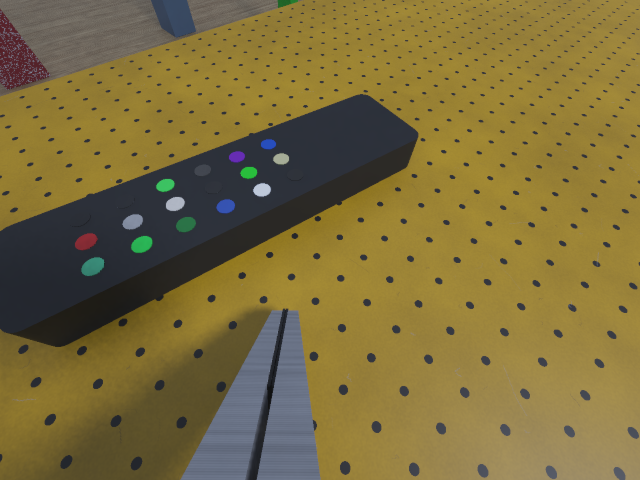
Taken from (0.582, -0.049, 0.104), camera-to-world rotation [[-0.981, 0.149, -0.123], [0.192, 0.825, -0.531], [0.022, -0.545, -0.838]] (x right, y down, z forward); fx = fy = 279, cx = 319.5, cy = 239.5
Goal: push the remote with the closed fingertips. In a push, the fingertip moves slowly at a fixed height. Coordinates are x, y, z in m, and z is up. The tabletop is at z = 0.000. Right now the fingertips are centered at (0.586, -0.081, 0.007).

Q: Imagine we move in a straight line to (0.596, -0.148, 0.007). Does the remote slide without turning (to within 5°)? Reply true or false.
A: true

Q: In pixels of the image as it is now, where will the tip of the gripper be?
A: (246, 185)

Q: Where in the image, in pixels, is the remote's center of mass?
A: (244, 191)

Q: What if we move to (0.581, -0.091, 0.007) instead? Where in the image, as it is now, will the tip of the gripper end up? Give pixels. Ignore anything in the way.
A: (294, 290)
